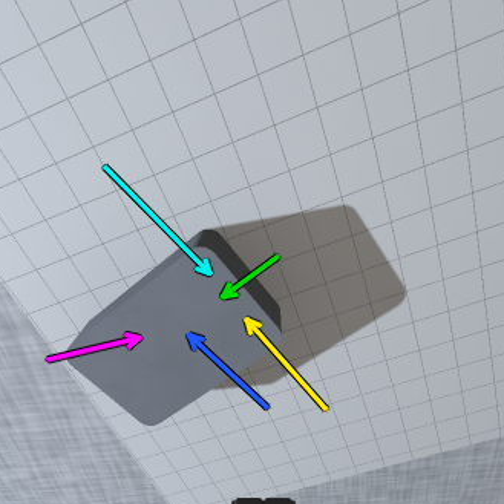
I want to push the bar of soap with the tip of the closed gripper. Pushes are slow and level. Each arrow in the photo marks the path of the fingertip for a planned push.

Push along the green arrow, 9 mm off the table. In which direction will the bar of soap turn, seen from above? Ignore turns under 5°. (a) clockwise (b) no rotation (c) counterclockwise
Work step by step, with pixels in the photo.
The push goes from (277, 256) to (222, 296).
In the photo, it goes mostly left.
The center of mass is at (177, 333).
The push's line passes through the center of mass.
Pushing left, through the center of mass, slides it with almost no turn.
Answer: b
